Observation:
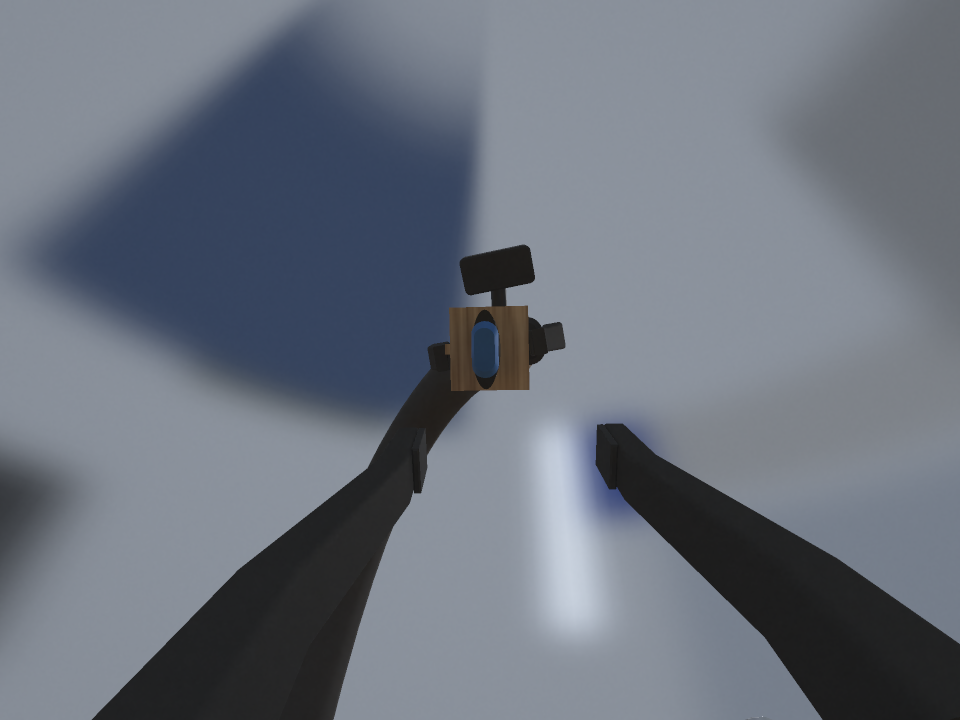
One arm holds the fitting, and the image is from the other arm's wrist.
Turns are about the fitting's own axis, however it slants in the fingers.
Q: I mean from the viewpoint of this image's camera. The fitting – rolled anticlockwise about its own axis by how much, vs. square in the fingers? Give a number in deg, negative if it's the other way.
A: -9
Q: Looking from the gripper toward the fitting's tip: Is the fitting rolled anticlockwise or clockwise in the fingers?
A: anticlockwise
